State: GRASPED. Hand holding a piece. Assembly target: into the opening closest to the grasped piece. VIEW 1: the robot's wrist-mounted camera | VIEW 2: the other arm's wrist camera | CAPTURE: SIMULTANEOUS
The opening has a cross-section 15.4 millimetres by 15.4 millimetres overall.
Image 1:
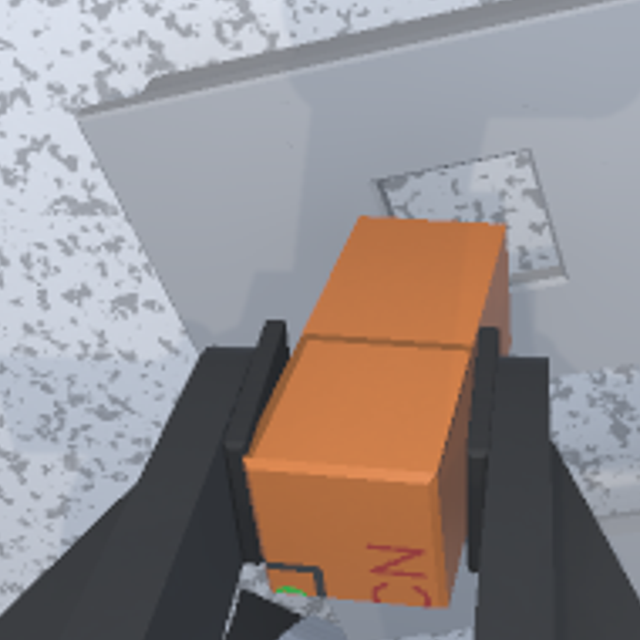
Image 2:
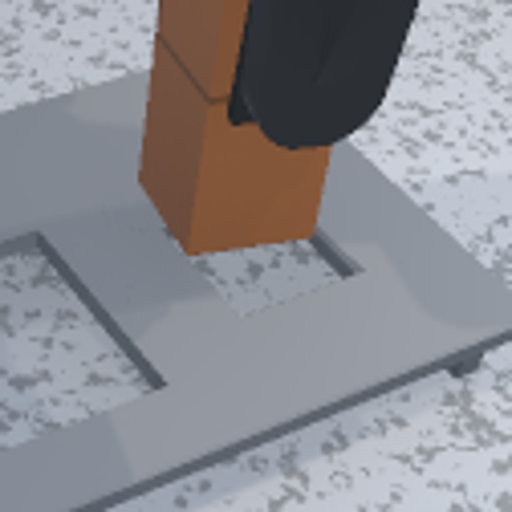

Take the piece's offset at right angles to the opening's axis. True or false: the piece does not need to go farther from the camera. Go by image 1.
True

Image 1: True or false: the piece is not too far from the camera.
False

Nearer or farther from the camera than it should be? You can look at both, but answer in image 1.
farther

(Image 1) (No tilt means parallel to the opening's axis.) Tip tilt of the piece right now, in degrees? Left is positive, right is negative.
-6°

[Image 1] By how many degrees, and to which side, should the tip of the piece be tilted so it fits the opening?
6° to the left

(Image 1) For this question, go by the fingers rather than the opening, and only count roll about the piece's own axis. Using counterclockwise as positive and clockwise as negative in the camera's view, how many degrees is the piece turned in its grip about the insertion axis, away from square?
+3°

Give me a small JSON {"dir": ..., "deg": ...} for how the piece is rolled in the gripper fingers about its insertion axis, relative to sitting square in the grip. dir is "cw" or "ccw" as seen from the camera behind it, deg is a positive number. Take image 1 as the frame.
{"dir": "ccw", "deg": 3}

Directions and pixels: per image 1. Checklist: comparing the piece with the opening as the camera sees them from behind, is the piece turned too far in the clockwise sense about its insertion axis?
Yes

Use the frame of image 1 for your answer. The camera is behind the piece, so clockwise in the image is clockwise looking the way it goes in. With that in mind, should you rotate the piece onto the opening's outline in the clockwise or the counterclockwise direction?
Rotate it in the counterclockwise direction.

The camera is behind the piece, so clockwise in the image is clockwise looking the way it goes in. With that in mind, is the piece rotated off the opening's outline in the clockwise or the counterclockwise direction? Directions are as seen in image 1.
It's rotated off in the clockwise direction.

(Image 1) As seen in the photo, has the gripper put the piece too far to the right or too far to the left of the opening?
It has put it too far to the left.

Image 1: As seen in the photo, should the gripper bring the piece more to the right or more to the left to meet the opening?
It should bring it more to the right.
